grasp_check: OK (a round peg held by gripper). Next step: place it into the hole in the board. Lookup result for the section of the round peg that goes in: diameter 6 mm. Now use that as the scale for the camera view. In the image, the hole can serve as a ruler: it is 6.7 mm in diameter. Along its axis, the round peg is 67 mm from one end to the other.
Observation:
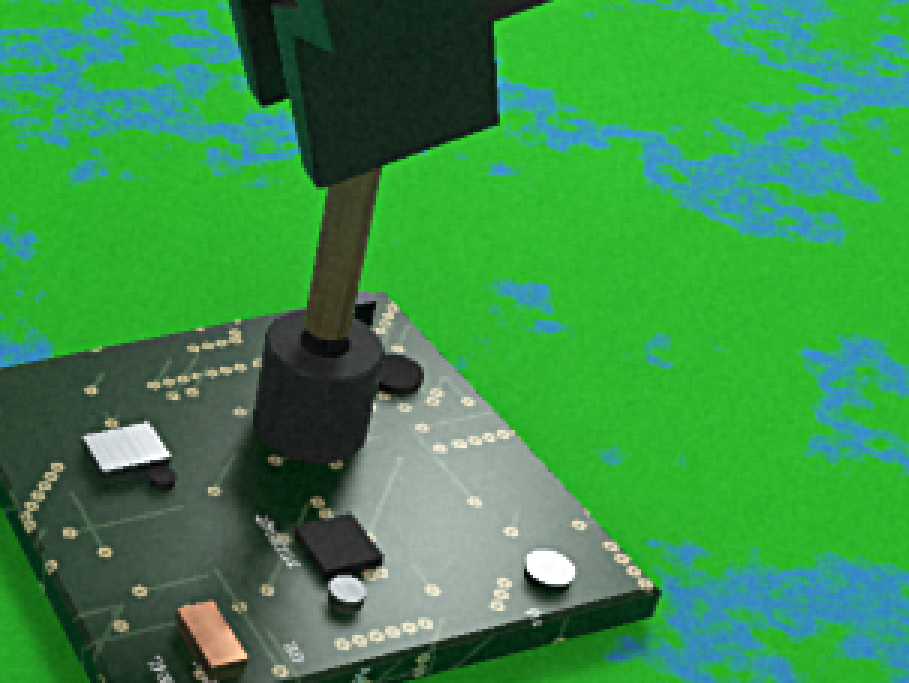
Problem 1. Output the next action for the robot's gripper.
It's lined up and straight, so push it straight in.
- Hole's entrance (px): (324, 342)
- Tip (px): (326, 329)
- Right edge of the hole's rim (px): (350, 346)
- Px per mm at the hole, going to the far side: 4.6
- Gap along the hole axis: 2 mm
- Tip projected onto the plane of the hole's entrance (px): (324, 342)
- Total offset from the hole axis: 0 mm
